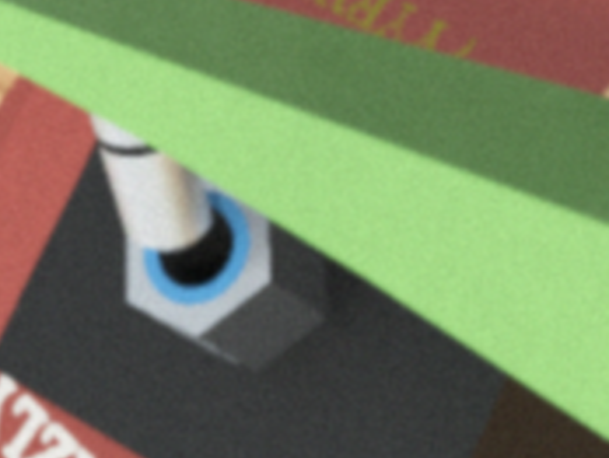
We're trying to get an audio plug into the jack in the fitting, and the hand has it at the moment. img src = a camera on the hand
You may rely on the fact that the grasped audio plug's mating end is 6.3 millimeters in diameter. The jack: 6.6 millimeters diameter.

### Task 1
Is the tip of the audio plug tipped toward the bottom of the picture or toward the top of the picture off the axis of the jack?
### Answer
Down
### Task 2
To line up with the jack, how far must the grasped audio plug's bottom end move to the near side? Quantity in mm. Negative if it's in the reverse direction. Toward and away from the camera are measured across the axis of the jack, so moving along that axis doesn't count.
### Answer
+1
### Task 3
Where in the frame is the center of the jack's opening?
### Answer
(195, 246)
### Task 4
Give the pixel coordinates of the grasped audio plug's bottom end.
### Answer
(171, 232)
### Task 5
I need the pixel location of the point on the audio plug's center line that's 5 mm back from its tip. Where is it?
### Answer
(154, 177)
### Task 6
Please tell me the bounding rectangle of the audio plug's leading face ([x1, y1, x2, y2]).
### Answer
[141, 214, 201, 250]
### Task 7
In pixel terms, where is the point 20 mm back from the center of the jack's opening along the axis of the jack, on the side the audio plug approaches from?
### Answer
(34, 143)
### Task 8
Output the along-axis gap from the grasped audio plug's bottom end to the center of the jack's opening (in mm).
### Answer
2
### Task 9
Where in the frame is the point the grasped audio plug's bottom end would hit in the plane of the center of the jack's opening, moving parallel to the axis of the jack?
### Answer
(189, 244)
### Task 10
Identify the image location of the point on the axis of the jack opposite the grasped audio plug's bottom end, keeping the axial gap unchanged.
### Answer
(177, 234)
